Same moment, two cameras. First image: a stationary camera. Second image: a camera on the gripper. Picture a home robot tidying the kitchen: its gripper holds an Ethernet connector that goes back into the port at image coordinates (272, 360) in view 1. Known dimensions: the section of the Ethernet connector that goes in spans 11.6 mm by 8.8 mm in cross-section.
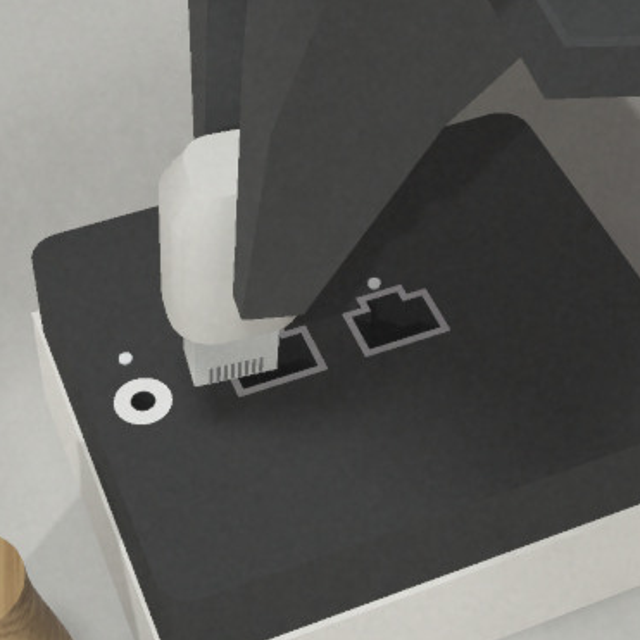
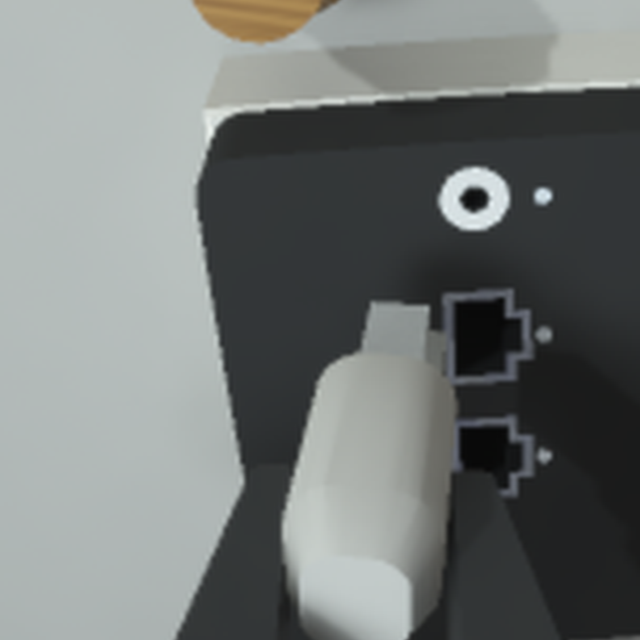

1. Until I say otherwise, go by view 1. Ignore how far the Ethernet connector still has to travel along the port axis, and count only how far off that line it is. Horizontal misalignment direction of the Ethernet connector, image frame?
left
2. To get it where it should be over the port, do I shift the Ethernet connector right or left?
right
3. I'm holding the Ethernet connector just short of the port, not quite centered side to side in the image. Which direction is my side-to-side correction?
Rightward.
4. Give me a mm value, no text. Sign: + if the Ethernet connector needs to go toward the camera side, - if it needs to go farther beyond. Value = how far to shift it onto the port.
-13.2
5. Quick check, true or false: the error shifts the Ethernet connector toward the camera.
True
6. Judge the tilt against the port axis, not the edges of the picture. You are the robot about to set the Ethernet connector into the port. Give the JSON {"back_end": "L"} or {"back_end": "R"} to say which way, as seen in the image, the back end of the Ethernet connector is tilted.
{"back_end": "R"}
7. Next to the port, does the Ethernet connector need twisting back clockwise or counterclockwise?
counterclockwise
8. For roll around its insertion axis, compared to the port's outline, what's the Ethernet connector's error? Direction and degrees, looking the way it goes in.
Clockwise 6°
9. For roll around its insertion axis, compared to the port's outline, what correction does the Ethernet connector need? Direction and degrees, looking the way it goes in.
Counterclockwise 6°
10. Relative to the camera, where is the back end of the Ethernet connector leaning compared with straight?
Toward the camera
